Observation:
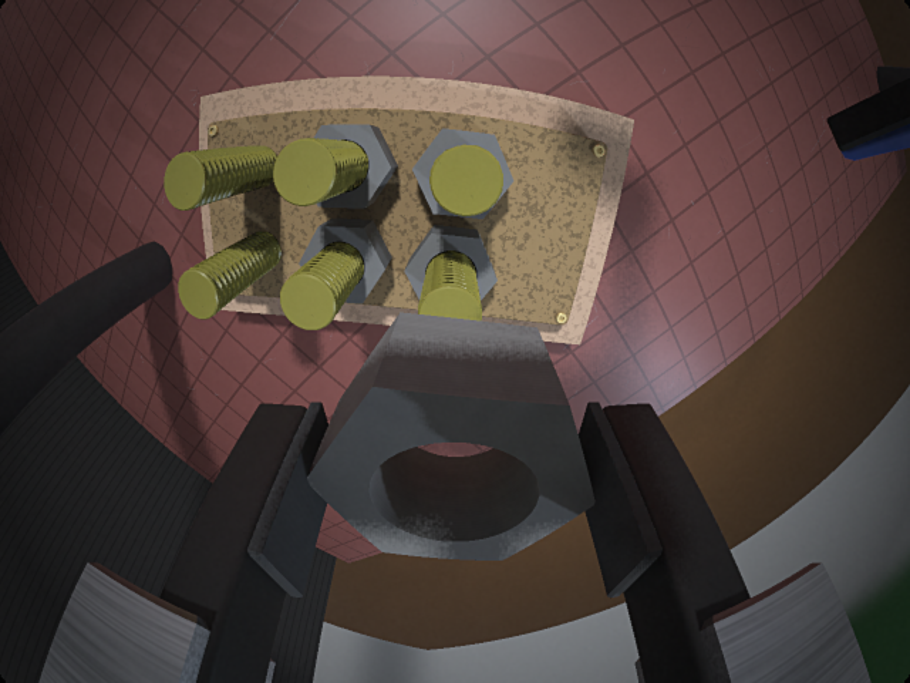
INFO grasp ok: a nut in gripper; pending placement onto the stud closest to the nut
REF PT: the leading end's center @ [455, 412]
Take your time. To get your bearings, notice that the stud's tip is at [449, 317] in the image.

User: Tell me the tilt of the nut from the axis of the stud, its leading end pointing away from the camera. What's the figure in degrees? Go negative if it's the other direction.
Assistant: 1.9

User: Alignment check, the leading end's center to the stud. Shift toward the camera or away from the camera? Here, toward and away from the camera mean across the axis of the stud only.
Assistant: Away

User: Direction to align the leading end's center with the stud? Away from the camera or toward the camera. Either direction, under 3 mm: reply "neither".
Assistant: Away

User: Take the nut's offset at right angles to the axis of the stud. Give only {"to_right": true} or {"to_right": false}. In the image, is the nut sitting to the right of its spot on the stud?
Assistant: {"to_right": true}

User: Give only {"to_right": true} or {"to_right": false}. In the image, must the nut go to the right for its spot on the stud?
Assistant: {"to_right": false}

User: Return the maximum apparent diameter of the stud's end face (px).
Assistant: 61

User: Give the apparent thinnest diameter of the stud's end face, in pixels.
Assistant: 54

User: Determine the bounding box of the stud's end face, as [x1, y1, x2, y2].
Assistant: [419, 288, 480, 343]

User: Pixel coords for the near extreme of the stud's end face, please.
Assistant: [450, 288]

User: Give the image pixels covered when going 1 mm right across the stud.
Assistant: 2.8

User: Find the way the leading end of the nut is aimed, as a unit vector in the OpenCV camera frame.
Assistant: [0.01, -0.47, 0.88]

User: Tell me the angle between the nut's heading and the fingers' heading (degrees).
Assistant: 2.1

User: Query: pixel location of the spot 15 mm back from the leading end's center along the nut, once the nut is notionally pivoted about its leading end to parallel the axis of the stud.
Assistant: [456, 475]

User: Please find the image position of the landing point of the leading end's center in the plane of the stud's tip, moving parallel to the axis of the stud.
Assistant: [455, 287]
